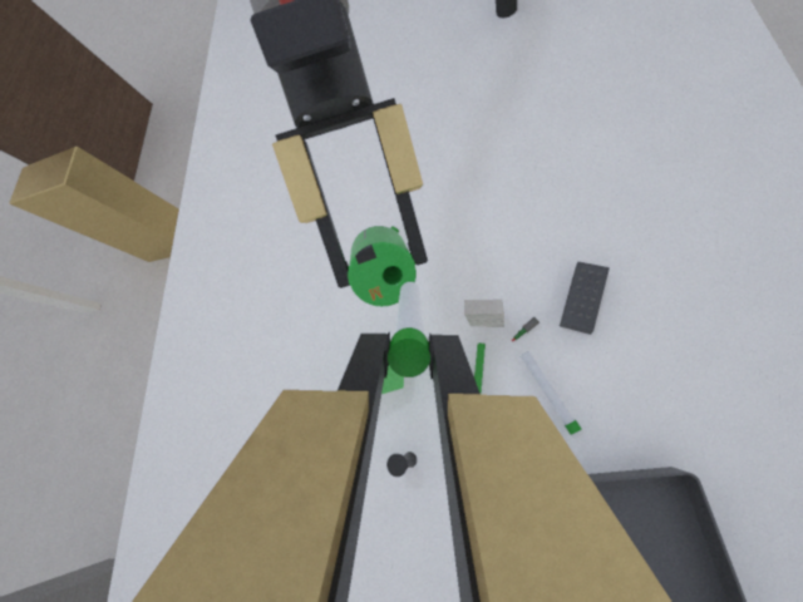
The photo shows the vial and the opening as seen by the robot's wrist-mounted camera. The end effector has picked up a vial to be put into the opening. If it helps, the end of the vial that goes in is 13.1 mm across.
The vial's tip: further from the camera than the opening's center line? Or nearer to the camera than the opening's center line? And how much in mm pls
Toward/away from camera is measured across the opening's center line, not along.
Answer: further, 5 mm
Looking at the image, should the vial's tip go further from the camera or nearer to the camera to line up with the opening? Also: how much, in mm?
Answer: nearer, 5 mm
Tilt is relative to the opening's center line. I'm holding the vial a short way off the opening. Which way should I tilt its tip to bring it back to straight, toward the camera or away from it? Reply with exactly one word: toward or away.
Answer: toward
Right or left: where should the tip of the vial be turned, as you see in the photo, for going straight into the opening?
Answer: left
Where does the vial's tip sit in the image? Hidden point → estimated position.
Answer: (410, 291)
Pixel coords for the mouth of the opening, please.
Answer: (392, 275)
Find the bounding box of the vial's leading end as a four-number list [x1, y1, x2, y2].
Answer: [401, 282, 419, 299]
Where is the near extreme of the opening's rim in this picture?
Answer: (389, 266)
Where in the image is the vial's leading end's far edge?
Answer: (412, 299)
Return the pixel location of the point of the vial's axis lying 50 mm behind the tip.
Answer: (409, 312)
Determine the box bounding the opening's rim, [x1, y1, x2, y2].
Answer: [382, 266, 402, 285]
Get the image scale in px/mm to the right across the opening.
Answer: 1.4
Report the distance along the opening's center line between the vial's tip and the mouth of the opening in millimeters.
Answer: Can't tell exactly at this size: roughly 18 to 44 mm. A closer look would help.
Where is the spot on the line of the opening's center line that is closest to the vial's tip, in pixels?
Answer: (395, 288)
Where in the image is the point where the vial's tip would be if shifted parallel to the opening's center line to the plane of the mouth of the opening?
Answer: (405, 278)
